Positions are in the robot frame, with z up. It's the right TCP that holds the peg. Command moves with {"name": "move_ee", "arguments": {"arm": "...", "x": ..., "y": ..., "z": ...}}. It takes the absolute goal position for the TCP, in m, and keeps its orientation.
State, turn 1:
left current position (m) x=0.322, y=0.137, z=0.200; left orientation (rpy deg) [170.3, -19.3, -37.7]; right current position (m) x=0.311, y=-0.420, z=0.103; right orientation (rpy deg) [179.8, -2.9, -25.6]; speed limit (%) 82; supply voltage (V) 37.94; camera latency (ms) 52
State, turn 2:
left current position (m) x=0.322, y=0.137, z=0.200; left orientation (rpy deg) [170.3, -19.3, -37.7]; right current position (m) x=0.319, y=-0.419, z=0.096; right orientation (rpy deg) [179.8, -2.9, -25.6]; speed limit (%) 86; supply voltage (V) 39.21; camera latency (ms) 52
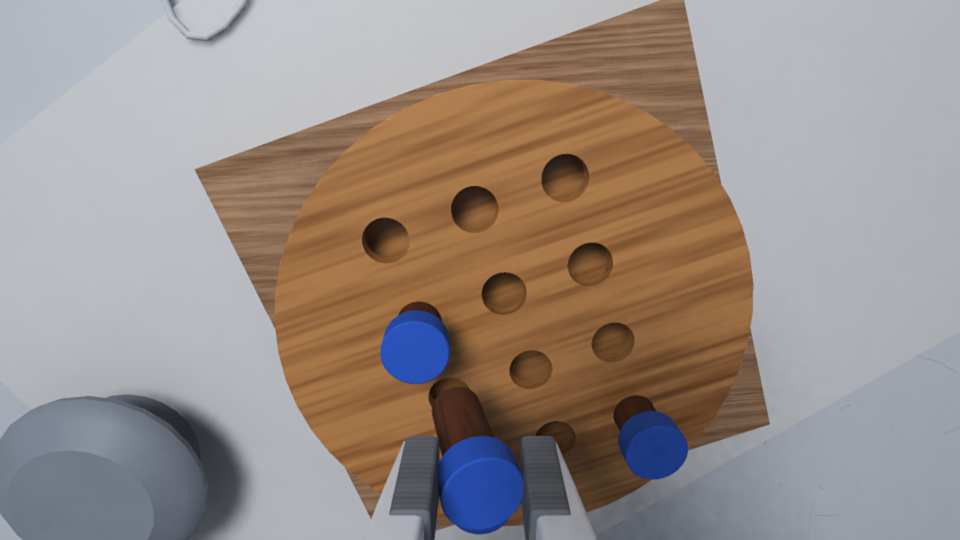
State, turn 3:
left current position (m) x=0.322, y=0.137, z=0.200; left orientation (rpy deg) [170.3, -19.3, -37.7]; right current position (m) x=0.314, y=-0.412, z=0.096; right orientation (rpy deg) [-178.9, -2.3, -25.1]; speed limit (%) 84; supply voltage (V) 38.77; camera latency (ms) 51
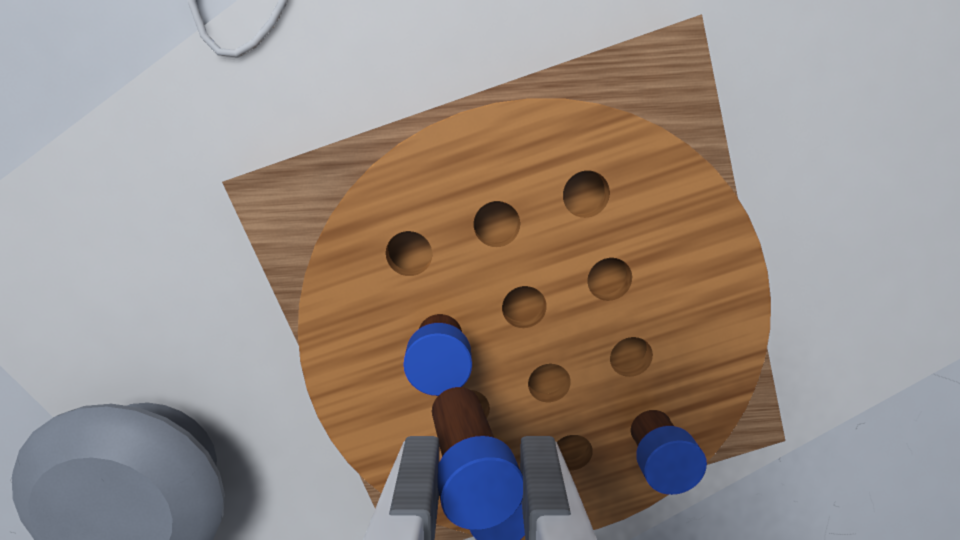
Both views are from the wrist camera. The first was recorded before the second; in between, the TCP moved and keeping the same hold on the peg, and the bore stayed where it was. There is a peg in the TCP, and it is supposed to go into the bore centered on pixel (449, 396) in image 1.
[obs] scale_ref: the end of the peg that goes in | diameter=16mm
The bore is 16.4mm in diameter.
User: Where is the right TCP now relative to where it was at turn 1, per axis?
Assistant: x=0.003, y=0.008, z=-0.007
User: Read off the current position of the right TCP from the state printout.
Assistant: x=0.314, y=-0.412, z=0.096
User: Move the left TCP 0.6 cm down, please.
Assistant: {"name": "move_ee", "arguments": {"arm": "left", "x": 0.322, "y": 0.137, "z": 0.194}}
